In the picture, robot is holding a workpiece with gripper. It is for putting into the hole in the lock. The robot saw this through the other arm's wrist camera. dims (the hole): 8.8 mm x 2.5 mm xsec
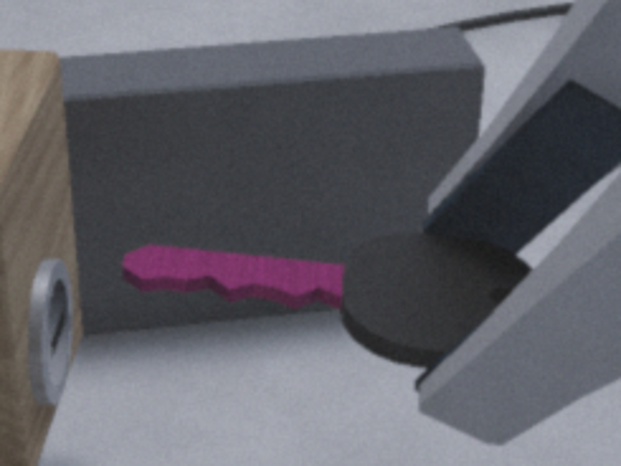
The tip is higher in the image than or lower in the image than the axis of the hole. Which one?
Higher
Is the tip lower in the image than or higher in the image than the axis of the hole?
Higher
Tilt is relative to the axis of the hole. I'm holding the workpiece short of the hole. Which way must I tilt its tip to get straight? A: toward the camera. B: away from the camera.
B
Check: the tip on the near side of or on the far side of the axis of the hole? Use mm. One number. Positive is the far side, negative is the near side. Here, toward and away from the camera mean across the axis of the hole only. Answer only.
2
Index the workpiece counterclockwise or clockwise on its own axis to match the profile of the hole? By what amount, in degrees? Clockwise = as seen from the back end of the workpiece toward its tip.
Clockwise, 3 degrees
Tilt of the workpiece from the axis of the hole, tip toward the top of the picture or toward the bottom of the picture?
Up
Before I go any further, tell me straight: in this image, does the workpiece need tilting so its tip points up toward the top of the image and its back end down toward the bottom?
No
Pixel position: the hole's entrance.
[57, 332]
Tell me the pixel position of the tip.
[123, 266]
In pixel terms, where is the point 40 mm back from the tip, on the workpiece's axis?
[418, 297]
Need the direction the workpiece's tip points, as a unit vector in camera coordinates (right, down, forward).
[-0.99, -0.10, 0.00]
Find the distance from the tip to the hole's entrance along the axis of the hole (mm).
8 mm
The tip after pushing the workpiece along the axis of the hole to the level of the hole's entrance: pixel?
[62, 263]
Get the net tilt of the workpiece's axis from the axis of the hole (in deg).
4 degrees
